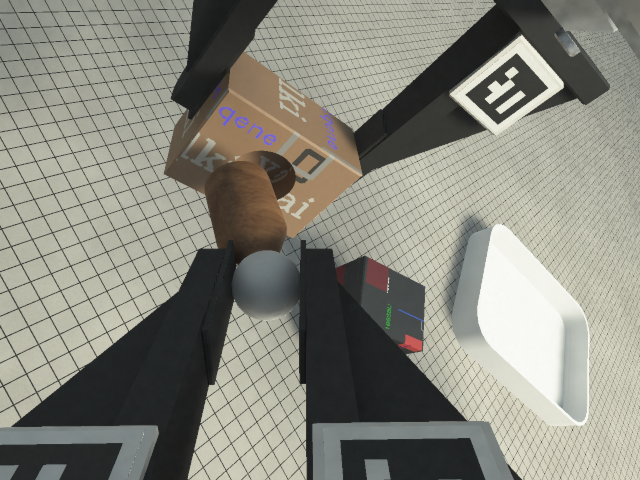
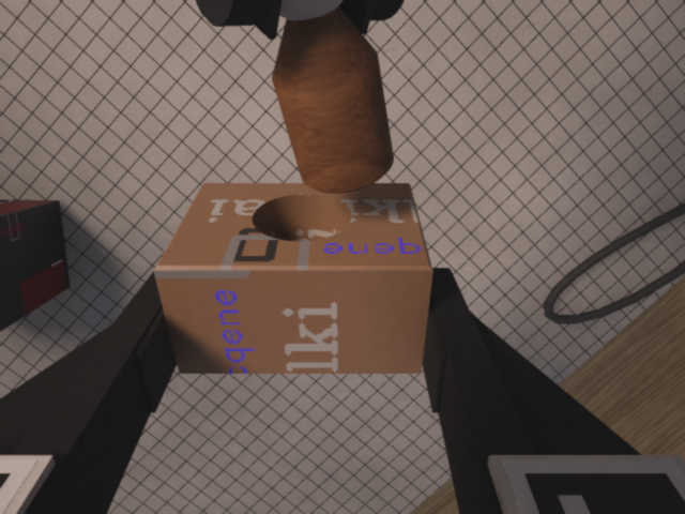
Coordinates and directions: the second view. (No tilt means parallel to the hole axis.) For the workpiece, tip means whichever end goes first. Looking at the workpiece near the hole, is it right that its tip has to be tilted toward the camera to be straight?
Yes

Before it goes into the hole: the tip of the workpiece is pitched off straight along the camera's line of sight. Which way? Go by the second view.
Away from the lens

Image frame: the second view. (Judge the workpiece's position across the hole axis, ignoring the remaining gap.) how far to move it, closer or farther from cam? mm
farther, 1 mm

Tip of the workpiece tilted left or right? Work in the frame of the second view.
Right

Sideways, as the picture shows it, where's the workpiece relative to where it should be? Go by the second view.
Too far right
